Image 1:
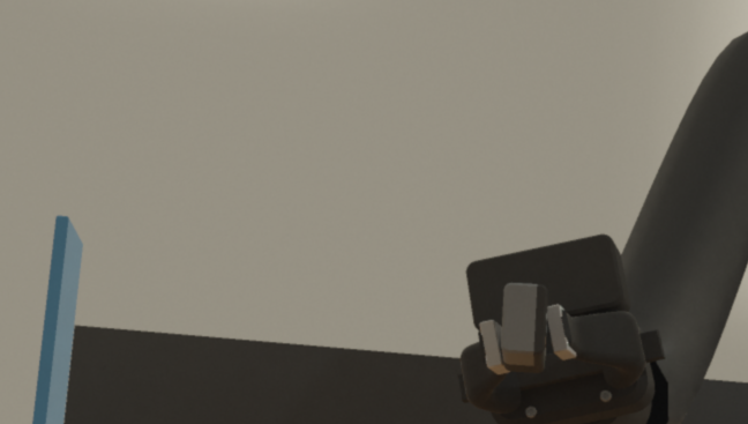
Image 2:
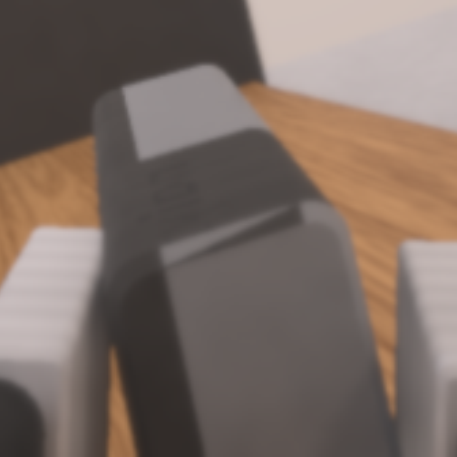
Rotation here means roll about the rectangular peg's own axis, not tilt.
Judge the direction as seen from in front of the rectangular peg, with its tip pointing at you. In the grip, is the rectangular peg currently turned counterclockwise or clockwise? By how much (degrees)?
15° clockwise

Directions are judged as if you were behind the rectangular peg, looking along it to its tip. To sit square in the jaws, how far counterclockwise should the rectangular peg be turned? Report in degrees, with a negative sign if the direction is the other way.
-15
